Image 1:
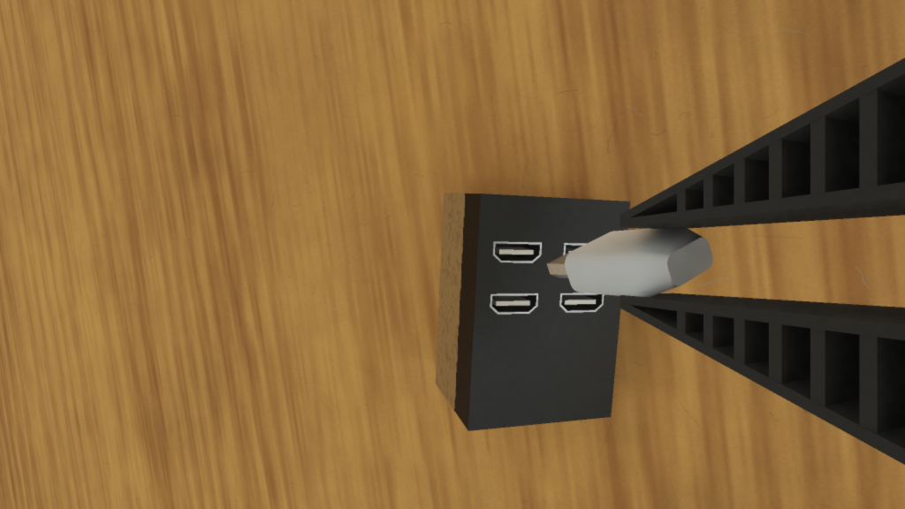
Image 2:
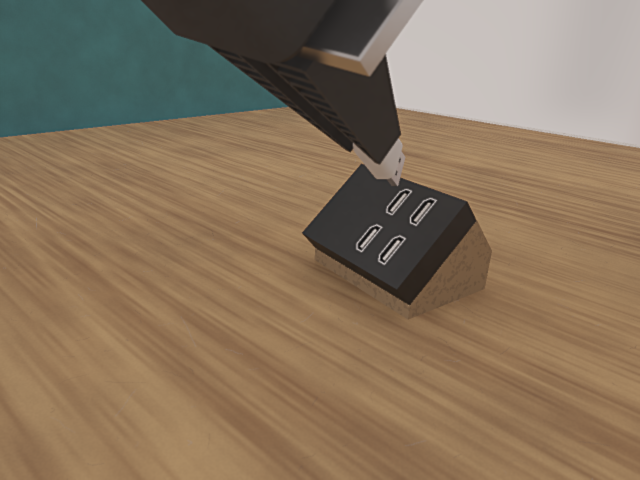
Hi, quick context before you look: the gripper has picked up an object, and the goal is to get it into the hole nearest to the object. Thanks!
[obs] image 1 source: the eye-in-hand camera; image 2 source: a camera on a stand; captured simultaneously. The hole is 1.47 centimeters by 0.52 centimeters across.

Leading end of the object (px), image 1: [570, 261]
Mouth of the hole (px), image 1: [517, 252]
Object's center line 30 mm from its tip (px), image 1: [670, 261]
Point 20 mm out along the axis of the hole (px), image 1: [548, 261]
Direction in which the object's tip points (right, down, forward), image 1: [-0.42, 0.00, 0.91]
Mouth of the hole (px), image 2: [421, 210]
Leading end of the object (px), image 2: [397, 171]
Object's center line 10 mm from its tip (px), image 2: [387, 159]
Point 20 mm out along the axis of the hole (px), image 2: [405, 183]
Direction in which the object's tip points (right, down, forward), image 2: [0.50, 0.41, 0.77]
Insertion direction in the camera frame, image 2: [0.50, 0.56, 0.66]
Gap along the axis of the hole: 29.4 mm
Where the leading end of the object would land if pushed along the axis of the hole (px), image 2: [422, 213]
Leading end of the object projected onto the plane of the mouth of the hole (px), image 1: [521, 248]
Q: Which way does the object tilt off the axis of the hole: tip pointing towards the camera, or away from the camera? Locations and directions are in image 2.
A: Away
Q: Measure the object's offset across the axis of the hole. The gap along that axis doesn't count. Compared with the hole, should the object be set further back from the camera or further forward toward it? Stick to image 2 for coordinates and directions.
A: Further back
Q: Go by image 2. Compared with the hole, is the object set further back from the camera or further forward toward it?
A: Further forward
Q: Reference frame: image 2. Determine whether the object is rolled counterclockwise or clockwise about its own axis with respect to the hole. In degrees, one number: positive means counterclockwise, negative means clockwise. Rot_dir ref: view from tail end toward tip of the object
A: 23
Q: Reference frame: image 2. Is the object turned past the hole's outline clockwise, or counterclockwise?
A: counterclockwise
